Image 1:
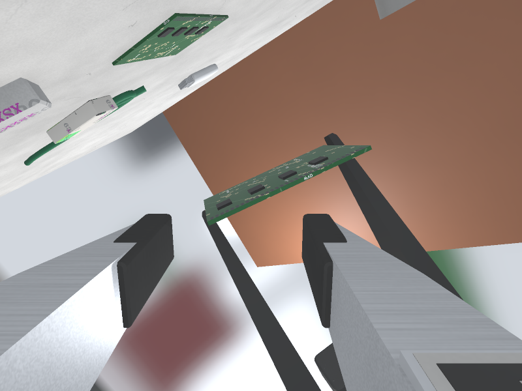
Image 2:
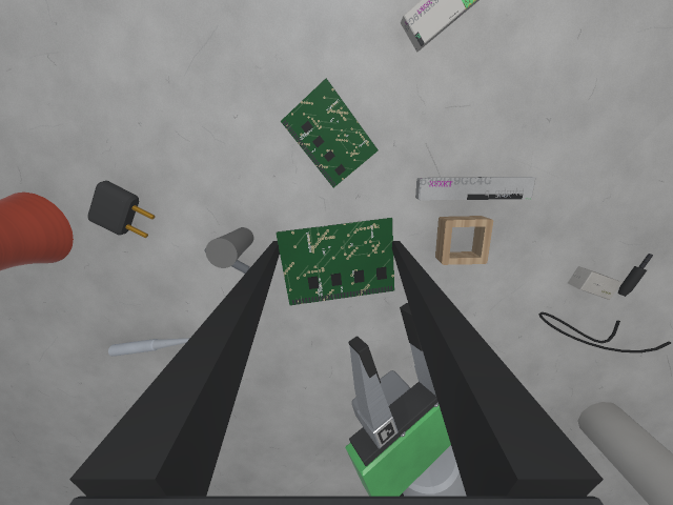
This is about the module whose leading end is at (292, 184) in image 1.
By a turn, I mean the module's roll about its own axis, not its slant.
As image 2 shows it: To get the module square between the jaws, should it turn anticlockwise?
No

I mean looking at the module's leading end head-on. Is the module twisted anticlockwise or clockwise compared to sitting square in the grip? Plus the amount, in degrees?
6 deg clockwise

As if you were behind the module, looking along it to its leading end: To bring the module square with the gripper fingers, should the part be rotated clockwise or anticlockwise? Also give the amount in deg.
6 deg clockwise
